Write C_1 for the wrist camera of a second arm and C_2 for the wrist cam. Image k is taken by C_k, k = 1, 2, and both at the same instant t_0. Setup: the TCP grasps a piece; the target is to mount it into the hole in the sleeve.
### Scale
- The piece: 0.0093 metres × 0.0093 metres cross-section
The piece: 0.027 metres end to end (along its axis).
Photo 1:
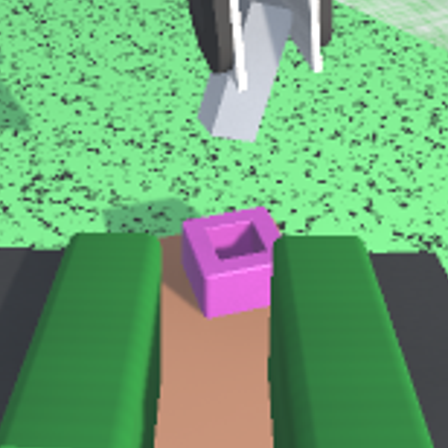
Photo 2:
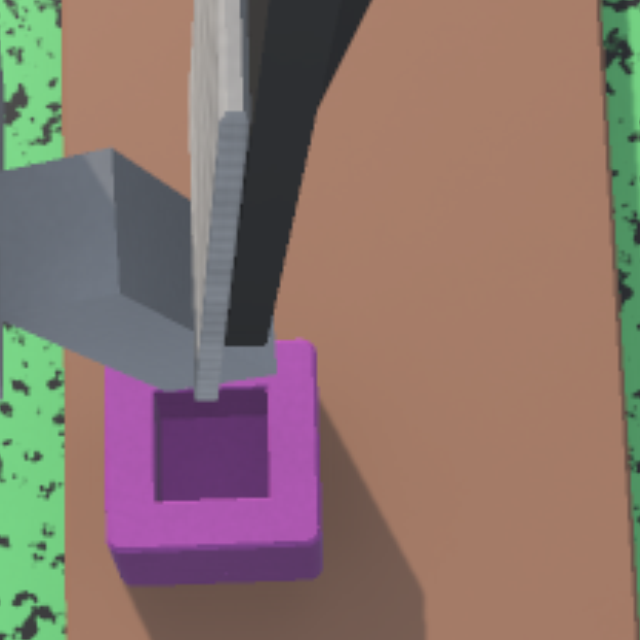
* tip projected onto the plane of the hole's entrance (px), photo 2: (237, 448)
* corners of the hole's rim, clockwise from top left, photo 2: (153, 392), (266, 387), (269, 496), (155, 501)
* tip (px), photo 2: (217, 323)
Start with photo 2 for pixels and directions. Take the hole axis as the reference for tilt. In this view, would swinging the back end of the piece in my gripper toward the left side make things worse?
Yes
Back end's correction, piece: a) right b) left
a
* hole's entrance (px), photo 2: (211, 444)
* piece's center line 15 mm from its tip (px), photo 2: (133, 278)
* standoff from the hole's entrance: 0.0286 m
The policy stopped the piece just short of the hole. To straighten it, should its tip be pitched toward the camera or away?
Its tip should be pitched toward the camera.
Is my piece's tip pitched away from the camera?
Yes.
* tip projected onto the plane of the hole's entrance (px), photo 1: (224, 240)
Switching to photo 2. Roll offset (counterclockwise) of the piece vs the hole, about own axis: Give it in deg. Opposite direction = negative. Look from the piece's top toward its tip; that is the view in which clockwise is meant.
0
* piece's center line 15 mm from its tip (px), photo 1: (247, 59)
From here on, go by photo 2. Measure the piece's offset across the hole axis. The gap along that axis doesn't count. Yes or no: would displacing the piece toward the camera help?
No
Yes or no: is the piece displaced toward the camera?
Yes
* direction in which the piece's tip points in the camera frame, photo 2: [0.41, 0.01, 0.91]
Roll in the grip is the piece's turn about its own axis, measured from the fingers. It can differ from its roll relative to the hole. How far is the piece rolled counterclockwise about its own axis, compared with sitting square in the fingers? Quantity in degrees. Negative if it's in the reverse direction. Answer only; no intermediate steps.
3
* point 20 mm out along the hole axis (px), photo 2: (195, 361)
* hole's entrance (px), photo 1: (236, 239)
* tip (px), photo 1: (225, 129)
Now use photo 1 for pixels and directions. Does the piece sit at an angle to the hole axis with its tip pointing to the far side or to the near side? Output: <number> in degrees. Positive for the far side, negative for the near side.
-15
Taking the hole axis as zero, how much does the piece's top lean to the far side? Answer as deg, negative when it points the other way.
15
